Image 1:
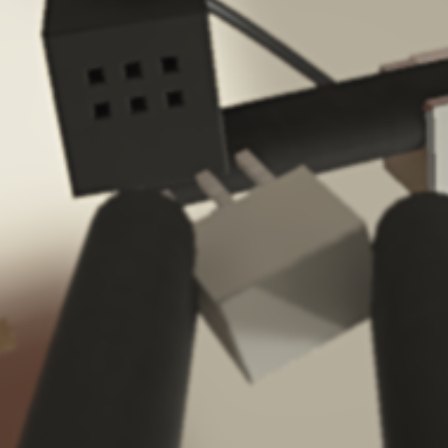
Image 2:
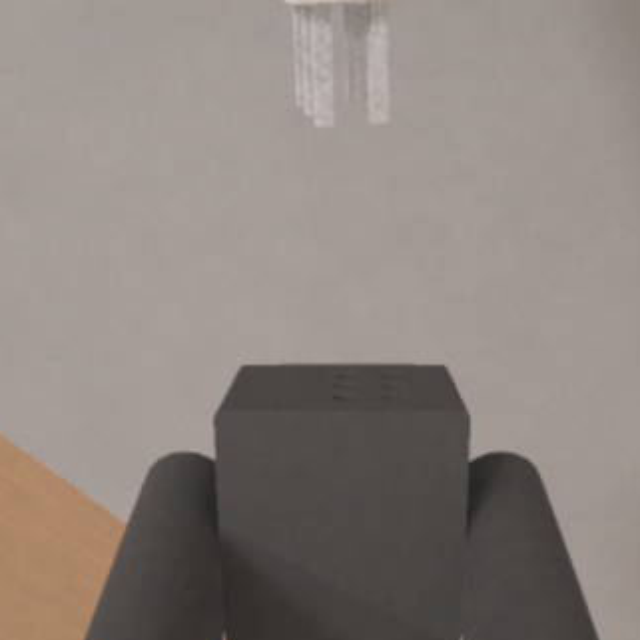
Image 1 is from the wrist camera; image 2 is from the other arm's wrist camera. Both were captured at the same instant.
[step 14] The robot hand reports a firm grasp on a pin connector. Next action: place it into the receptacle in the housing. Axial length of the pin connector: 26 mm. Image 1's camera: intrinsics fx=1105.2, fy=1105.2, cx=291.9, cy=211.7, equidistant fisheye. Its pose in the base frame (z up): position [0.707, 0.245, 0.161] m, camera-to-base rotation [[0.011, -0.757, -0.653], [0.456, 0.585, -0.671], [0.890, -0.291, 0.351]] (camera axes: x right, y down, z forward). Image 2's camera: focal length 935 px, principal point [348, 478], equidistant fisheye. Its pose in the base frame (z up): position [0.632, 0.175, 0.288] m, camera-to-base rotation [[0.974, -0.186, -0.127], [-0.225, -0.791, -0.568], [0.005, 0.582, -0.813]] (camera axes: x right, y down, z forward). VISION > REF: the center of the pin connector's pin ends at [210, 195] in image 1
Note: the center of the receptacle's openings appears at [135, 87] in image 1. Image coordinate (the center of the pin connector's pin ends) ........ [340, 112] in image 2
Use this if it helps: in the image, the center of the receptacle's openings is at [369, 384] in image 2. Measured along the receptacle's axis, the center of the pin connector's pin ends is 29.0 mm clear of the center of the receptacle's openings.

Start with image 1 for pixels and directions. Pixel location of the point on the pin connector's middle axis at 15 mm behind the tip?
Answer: [263, 255]
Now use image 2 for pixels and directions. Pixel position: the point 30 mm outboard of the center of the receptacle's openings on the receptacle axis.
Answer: [371, 106]
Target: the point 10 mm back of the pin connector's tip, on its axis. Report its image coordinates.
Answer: [337, 11]
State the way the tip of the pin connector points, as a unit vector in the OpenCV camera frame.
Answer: [0.02, 0.83, 0.56]
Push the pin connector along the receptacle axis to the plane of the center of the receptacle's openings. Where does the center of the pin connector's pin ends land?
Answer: [340, 400]
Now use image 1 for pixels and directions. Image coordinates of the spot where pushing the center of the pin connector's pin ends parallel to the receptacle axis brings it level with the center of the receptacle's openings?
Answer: [188, 100]
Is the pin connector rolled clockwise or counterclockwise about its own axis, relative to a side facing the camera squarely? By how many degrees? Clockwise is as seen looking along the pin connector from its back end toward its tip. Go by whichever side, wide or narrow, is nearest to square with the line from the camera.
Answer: 17° clockwise
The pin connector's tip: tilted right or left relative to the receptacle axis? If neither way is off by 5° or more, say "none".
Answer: left
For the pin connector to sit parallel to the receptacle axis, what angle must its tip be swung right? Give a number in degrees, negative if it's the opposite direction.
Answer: 15
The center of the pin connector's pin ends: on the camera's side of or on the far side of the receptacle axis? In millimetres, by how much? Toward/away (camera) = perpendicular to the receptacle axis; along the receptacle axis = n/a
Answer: 3.3 mm to the far side
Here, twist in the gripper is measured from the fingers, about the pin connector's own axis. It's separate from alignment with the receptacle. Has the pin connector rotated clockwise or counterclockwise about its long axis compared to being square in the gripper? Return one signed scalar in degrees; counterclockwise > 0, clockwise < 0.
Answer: 18
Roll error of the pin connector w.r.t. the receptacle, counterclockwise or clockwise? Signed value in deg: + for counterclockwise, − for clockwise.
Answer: 12
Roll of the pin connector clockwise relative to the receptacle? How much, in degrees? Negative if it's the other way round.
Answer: -12
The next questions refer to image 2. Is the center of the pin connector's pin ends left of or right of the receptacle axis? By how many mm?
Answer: 3.1 mm left
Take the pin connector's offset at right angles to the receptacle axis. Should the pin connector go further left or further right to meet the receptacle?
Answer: right
